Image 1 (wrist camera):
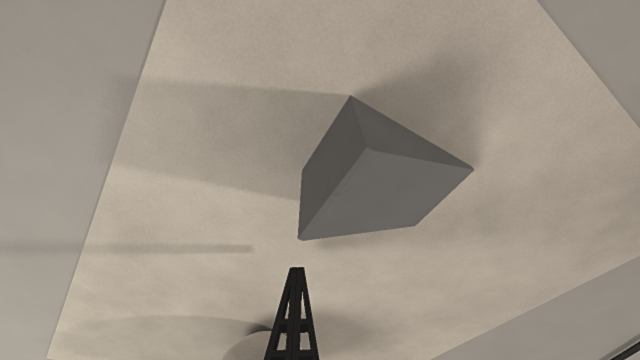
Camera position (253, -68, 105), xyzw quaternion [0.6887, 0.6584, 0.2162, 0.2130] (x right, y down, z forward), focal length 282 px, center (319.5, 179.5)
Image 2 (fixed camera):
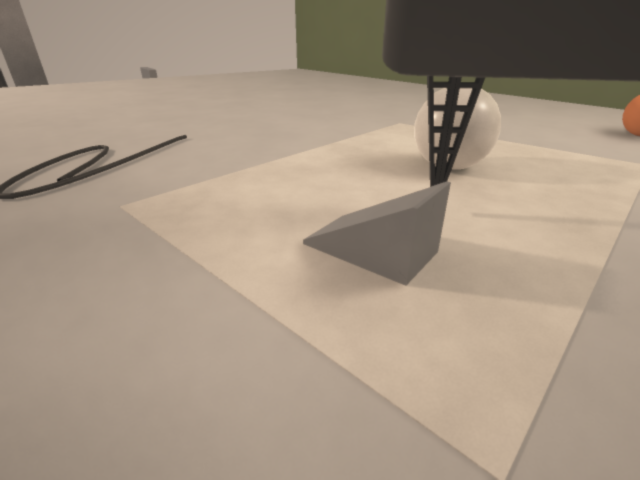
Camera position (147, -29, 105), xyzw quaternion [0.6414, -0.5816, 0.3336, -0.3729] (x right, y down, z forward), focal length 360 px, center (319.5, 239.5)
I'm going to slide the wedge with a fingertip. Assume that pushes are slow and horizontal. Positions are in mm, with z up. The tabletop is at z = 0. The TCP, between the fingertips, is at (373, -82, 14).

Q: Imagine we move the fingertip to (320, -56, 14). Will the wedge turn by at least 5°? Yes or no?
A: Yes
